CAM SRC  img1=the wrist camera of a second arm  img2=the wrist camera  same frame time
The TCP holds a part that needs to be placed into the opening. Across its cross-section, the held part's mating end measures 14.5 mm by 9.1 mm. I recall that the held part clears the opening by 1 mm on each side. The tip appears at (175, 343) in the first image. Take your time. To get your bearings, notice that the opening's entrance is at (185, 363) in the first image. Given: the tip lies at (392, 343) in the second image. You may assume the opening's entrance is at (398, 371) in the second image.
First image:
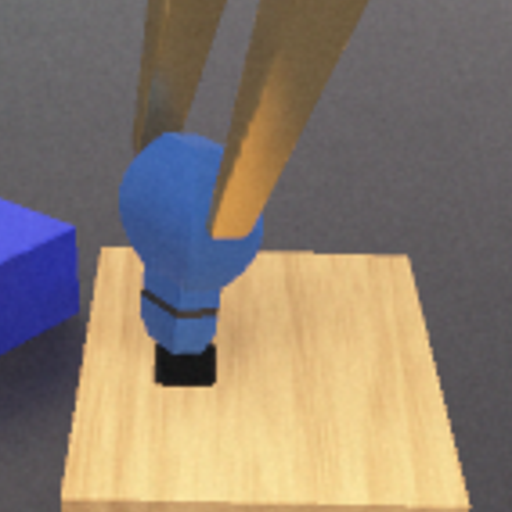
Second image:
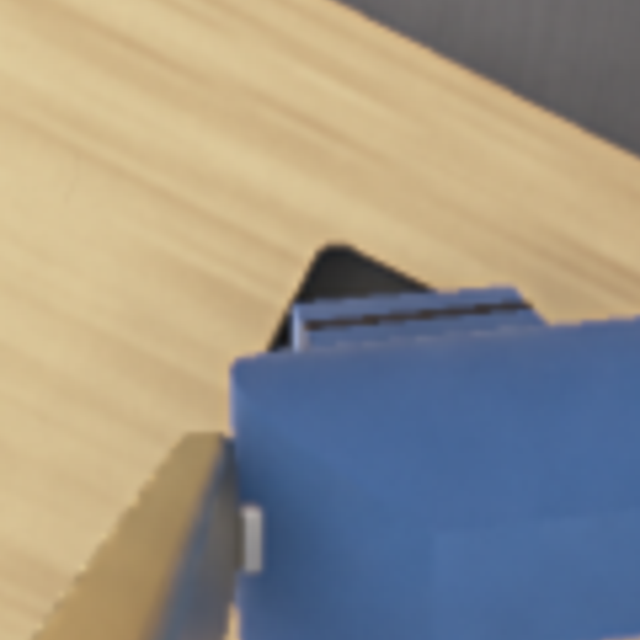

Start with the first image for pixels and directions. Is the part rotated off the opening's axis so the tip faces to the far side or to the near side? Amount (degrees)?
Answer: Near side, 10°
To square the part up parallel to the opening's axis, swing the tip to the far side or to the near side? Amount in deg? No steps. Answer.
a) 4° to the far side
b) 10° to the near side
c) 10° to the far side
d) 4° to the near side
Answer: c
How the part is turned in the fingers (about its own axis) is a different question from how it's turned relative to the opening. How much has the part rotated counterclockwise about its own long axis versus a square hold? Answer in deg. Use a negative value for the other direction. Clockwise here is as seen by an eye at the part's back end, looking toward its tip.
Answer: -1
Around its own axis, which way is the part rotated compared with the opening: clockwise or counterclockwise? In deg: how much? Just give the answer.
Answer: Counterclockwise, 30°
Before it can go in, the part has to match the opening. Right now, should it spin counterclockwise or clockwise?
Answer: clockwise
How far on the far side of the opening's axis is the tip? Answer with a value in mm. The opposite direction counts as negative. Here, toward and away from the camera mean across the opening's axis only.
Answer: -2.1
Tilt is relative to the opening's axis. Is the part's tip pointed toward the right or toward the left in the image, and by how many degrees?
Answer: Toward the left, 6°
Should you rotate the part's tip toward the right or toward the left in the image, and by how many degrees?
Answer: Toward the right, 6°
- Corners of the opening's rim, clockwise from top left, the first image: (158, 342), (213, 343), (212, 385), (155, 384)
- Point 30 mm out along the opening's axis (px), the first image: (185, 222)
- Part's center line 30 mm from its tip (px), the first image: (191, 189)
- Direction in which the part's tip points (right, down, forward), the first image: [-0.14, 0.86, 0.48]
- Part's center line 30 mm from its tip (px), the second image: (509, 516)
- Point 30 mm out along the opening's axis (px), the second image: (452, 454)
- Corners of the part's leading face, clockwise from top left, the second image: (313, 302), (468, 288), (469, 383), (315, 399)
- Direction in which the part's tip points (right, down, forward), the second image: [-0.26, -0.11, 0.96]
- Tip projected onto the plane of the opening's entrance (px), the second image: (384, 331)
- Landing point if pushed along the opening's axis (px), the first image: (175, 368)
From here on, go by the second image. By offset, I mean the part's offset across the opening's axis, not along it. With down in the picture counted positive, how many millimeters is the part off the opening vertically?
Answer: -2.7 mm
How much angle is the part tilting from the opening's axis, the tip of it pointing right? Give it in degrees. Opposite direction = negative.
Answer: -7
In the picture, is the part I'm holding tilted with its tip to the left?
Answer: Yes
